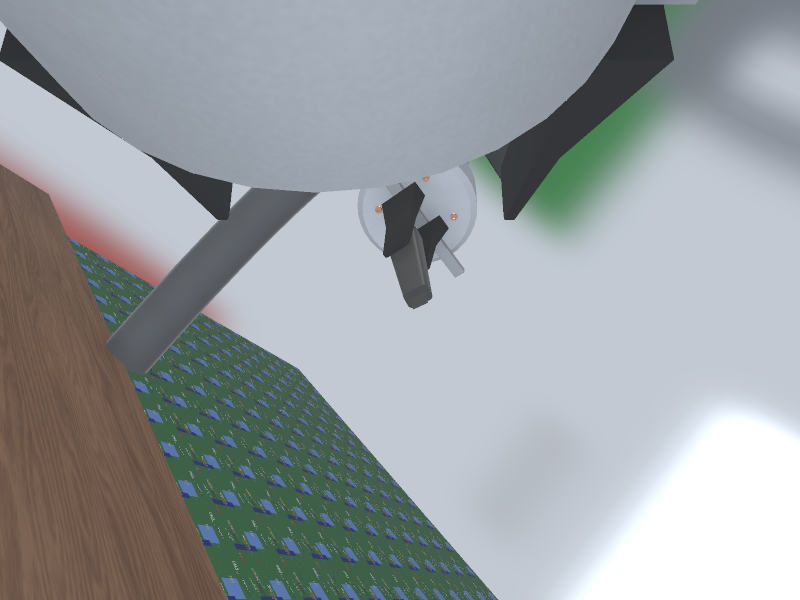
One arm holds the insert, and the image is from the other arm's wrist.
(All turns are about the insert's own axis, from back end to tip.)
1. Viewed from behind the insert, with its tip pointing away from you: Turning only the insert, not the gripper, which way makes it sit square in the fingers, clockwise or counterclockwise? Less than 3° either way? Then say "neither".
clockwise
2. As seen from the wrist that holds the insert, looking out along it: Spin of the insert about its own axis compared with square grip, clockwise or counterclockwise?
counterclockwise
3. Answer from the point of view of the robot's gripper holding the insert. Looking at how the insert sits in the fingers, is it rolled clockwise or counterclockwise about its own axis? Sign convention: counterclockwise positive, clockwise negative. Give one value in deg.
10
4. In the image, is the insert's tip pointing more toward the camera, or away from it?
toward
